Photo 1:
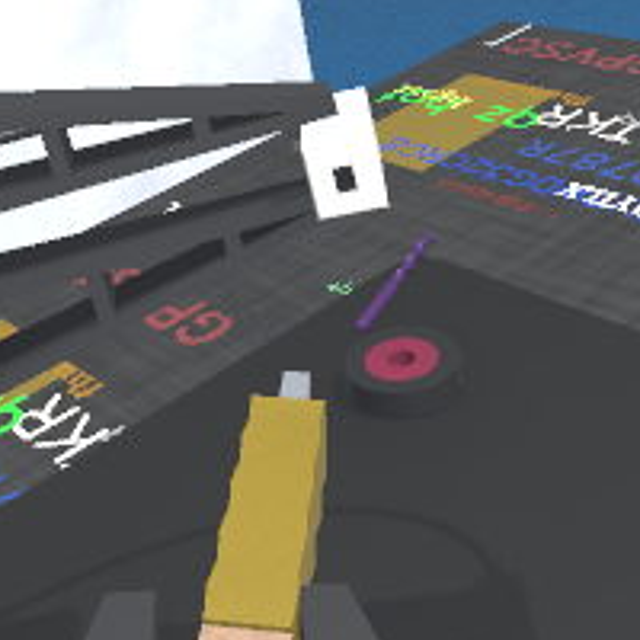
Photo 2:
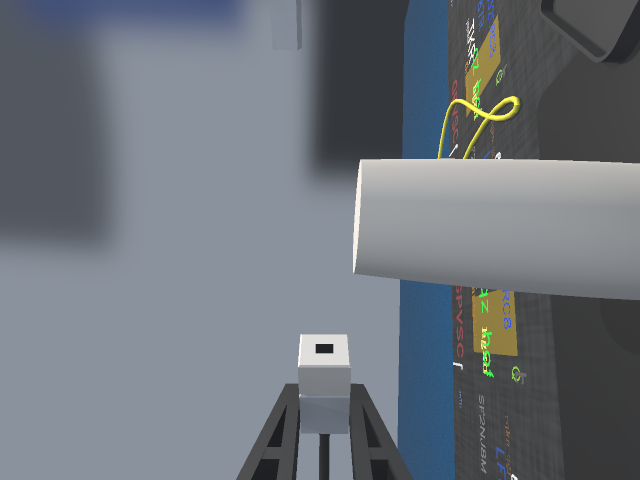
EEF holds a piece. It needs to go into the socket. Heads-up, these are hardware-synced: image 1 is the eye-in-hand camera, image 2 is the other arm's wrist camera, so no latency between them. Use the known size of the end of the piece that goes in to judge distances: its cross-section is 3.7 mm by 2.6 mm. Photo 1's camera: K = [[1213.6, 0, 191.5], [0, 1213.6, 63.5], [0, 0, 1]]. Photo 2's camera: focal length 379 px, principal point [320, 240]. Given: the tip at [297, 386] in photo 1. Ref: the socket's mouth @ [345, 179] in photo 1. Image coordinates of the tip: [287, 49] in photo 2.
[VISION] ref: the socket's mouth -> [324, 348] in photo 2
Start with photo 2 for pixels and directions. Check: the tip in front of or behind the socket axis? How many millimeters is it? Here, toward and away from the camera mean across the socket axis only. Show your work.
Photo 2: tip at [287, 49], socket at [324, 348]
Photo 1: tip at [297, 386], socket at [345, 179]
Let g be the gap along the axis, d the offset away from photo 2's camera, and s the offset to the right in photo 2
s ≈ -5.5 mm
In photo 2 it looks 41.8 mm out along the axis: 0.72 g + 0.69 d + 0.03 s = 41.8
In photo 1 it looks -6.5 mm across the axis (right is positive): 0.98 d + 0.18 s = -6.5
Solving: g = 63.7 mm, d = -5.6 mm
=> 5.6 mm in front
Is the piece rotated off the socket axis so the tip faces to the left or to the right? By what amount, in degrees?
0°
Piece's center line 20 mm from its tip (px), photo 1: [274, 519]
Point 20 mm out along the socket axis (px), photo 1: [349, 236]
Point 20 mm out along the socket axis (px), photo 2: [324, 277]
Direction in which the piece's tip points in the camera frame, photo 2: [0.00, 0.83, 0.55]
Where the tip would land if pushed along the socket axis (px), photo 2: [300, 367]
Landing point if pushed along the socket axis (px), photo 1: [299, 155]
